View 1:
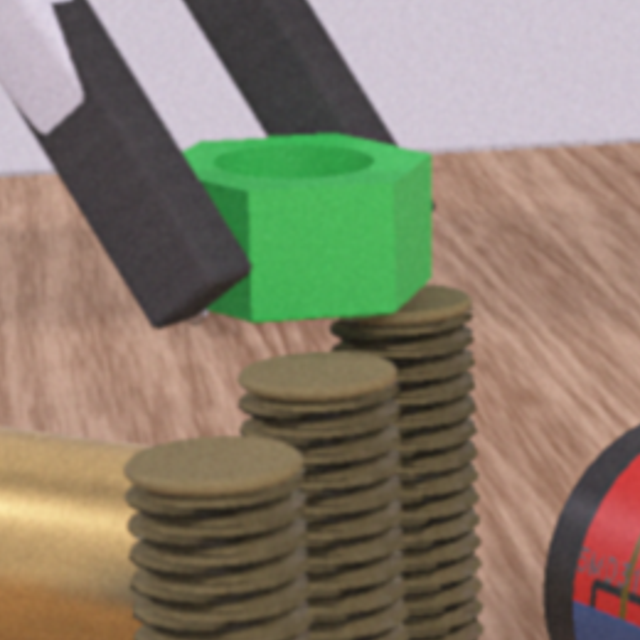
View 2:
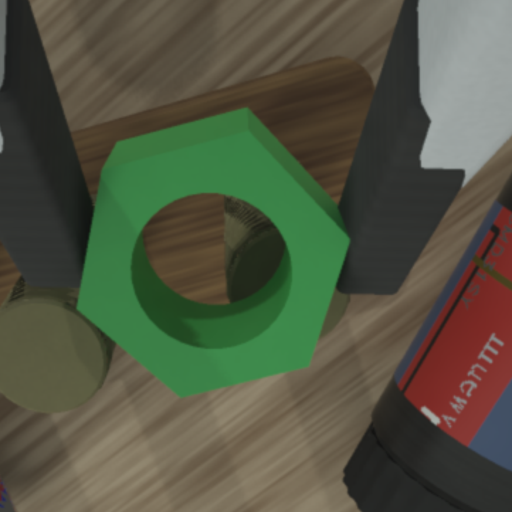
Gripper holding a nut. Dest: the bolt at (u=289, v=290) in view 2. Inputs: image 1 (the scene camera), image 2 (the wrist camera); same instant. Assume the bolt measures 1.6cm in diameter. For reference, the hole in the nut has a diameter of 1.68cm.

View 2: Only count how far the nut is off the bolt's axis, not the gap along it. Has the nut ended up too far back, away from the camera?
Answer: No
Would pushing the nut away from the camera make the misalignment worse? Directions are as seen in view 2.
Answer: No
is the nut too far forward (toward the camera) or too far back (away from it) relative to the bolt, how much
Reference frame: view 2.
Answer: too far forward, 8.3 mm
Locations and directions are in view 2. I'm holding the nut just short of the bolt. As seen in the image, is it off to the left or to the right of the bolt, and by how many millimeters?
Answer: To the left, 8.1 mm
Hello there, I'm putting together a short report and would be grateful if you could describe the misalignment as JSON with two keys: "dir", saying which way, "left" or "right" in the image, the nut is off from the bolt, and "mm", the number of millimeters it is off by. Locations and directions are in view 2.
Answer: {"dir": "left", "mm": 8.1}
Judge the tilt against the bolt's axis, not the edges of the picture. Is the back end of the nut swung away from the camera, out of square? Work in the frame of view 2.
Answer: Yes
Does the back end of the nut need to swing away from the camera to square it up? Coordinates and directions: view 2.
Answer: No
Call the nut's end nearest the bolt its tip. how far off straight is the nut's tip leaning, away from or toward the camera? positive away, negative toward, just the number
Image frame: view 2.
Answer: -2°
